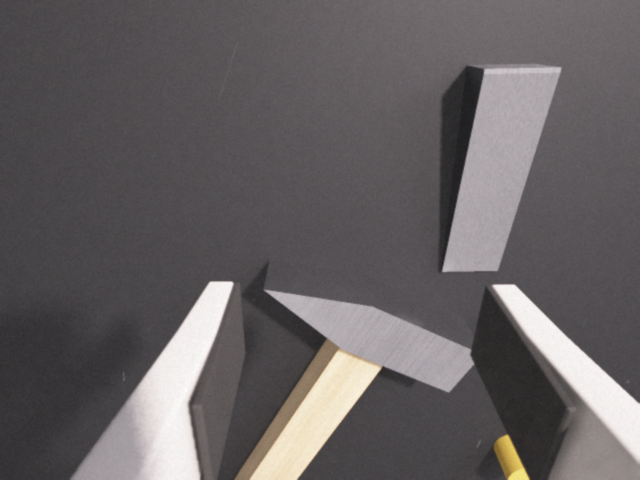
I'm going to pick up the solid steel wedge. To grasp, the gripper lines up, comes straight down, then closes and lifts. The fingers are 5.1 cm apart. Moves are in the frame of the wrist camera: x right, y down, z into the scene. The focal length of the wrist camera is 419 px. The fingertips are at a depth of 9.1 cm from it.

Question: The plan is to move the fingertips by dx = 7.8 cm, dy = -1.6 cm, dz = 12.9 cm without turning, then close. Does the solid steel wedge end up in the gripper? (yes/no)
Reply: no

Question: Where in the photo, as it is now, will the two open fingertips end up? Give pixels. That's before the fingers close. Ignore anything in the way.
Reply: (436, 241) and (533, 242)
